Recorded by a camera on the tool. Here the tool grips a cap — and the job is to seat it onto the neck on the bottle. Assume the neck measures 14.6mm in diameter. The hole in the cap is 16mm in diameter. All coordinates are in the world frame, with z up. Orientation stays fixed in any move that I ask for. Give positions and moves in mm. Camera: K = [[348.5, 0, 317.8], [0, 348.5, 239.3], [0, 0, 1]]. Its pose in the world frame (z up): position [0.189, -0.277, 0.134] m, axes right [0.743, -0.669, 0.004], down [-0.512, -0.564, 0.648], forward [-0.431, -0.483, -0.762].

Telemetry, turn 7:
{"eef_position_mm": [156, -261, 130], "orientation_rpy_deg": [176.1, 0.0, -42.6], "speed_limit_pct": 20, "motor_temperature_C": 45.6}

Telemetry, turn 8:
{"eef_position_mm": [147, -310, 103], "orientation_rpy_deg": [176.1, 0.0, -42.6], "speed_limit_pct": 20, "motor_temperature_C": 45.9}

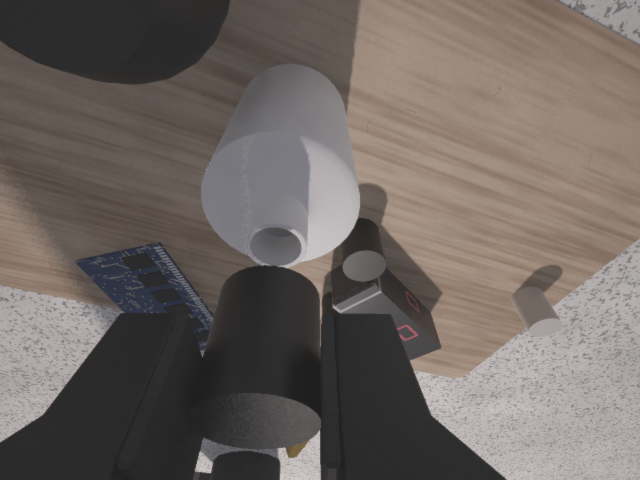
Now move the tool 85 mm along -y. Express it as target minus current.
[0, -85, 0]
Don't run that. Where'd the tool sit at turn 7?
[156, -261, 130]
